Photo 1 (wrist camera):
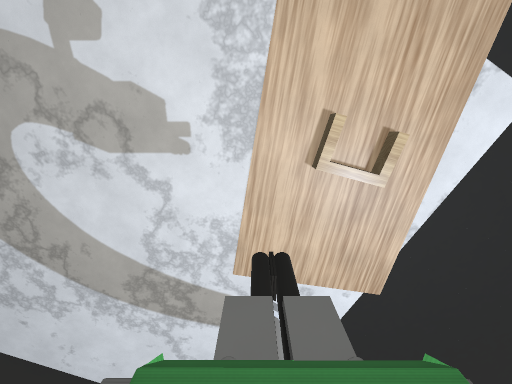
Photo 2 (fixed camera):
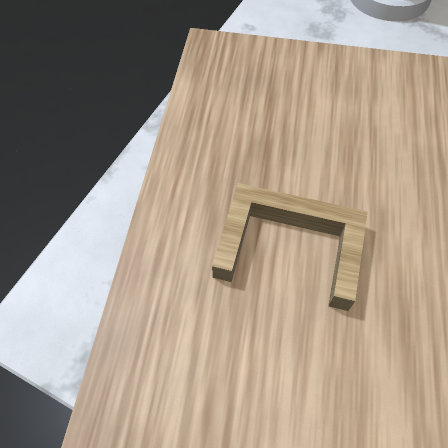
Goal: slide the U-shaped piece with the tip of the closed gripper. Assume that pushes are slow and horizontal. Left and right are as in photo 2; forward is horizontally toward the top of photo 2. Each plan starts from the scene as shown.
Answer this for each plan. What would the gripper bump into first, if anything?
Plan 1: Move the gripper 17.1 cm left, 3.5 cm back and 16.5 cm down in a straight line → The U-shaped piece
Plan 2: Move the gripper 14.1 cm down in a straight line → Nothing
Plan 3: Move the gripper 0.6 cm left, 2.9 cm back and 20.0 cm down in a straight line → The table
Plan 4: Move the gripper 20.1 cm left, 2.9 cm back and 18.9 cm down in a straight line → The U-shaped piece
